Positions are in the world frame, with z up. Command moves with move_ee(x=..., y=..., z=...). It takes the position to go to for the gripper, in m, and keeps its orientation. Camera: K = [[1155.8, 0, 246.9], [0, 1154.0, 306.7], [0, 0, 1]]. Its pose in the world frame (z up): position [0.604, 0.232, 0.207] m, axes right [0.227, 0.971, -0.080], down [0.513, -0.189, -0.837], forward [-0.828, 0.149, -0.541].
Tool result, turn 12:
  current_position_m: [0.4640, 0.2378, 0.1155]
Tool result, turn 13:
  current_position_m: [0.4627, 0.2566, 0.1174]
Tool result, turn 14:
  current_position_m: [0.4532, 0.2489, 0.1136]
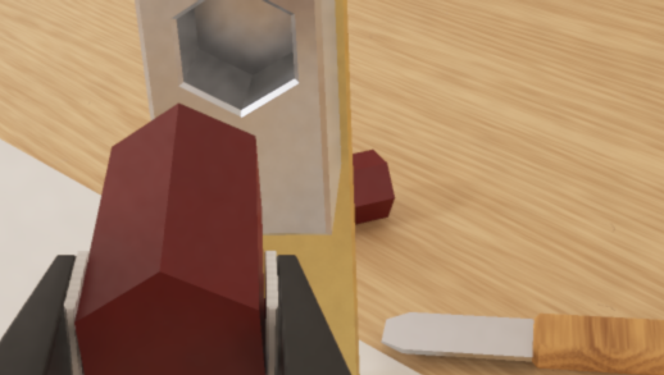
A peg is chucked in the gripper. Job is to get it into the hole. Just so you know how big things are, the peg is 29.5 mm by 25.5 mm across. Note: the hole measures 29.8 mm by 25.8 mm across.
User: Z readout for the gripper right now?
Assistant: 0.1136
